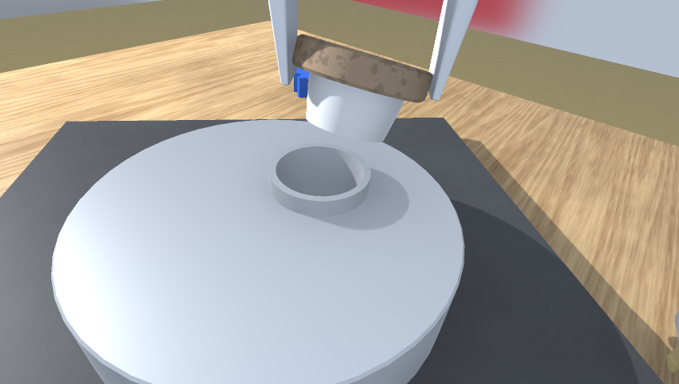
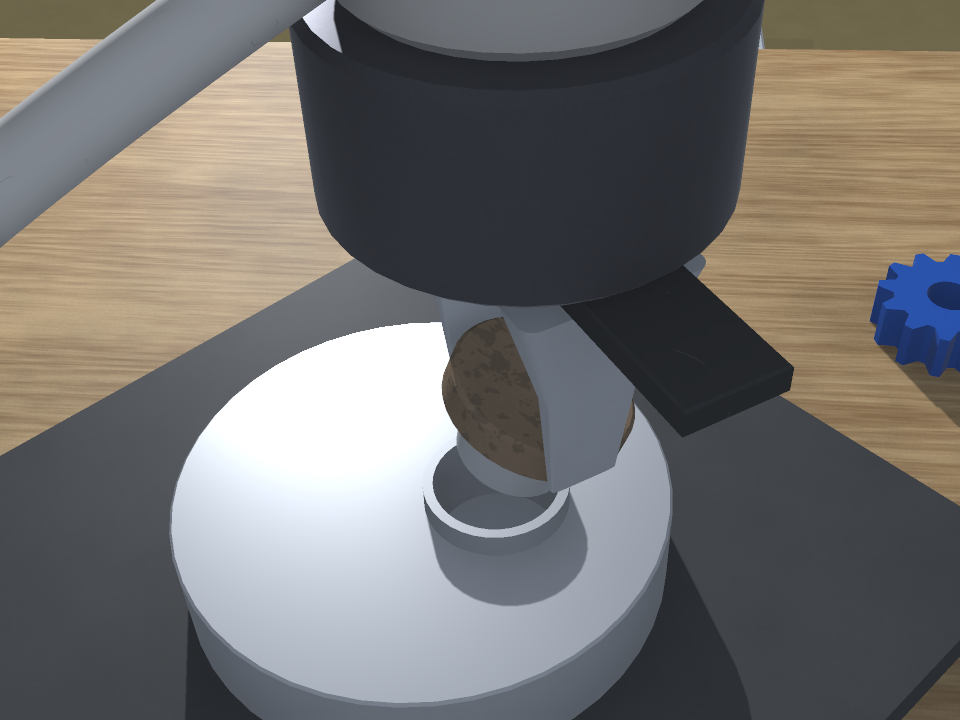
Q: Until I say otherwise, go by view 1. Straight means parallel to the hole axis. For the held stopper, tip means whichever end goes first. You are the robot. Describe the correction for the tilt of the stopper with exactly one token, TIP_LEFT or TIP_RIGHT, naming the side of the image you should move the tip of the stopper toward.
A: TIP_RIGHT
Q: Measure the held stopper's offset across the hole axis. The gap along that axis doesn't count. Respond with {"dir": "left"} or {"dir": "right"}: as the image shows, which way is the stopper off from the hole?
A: {"dir": "right"}
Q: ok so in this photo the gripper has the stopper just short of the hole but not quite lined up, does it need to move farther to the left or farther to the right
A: farther to the left
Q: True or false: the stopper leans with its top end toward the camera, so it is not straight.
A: False
